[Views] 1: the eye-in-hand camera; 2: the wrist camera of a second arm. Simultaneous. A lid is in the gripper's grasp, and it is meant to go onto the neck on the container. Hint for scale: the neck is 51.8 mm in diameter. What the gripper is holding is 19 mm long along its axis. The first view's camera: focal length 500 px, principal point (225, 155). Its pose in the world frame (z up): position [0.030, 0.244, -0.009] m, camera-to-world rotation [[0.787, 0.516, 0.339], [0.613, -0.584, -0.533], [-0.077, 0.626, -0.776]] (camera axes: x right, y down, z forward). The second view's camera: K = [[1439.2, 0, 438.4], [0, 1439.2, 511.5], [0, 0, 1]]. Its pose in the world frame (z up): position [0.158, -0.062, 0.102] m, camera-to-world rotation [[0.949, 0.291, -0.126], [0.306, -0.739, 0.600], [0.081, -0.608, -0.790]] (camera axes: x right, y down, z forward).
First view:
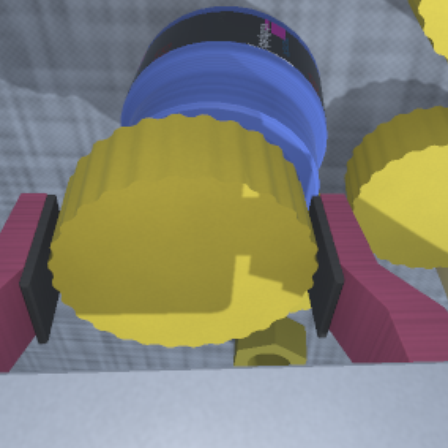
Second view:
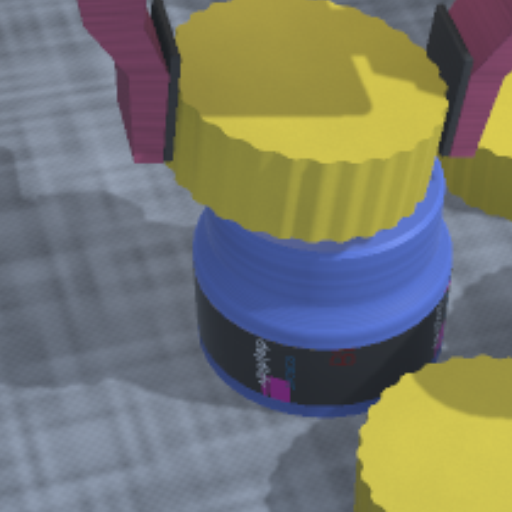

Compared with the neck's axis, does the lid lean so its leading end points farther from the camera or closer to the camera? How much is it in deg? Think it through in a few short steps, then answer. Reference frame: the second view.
Leading end at (297, 153)
10 mm back along its center line: (303, 113)
If it were straight, that would be at (297, 113)
The difference has a component of 1.1 px farther from the camera
At about 3.06 px/mm, that's 1.1 / 3.06 = 0.4 mm
Its rear end leans asin(0.4 / 10) = 2° that way, so its leading end points closer to the camera
Final answer: closer, 2°
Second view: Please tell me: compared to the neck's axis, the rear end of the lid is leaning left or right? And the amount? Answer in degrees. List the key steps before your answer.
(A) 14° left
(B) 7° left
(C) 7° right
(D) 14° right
Leading end at (297, 153)
10 mm back along its center line: (303, 113)
If it were straight, that would be at (297, 113)
The difference has a component of 6.2 px right
At about 4.91 px/mm, that's 6.2 / 4.91 = 1.3 mm
Its rear end leans asin(1.3 / 10) = 7° that way, so its leading end points left
Final answer: C
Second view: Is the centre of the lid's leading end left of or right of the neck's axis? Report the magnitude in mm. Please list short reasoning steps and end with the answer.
Leading end at (297, 153), neck at (325, 173)
Gap along the axis ≈ 6.9 mm
Pushed straight on, it lands at (297, 179)
Its miss has a component of 28.4 px left
Scale that way ≈ 4.68 px/mm
Offset = 28.4 / 4.68 = 6.1 mm
Final answer: left, 6.1 mm
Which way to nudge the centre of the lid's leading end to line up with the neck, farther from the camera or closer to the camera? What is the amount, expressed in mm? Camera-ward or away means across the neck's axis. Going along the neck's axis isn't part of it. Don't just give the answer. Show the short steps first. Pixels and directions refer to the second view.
The second view: leading end at (297, 153), neck at (325, 173)
The first view: leading end at (186, 210), neck at (215, 191)
Let g be the gap along the axis, d the offset away from the second view's camera, and s the offset to the right in the second view
s ≈ -6.1 mm
In the second view it looks 3.8 mm out along the axis: 0.77 g + 0.63 d + 0.01 s = 3.8
In the first view it looks 5.6 mm out along the axis: 0.69 g - 0.71 d + 0.14 s = 5.6
Solving: g = 6.9 mm, d = -2.3 mm
Final answer: farther, 2.3 mm
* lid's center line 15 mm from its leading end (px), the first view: (186, 259)
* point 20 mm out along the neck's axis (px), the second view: (327, 95)
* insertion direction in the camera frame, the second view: [-0.08, 0.61, 0.79]
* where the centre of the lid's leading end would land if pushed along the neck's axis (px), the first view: (190, 191)
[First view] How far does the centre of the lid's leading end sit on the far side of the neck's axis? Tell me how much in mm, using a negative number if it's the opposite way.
1.4
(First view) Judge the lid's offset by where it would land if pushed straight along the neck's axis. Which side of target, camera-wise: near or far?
Far.
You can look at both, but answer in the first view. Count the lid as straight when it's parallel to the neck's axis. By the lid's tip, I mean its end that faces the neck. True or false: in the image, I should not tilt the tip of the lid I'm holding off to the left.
True
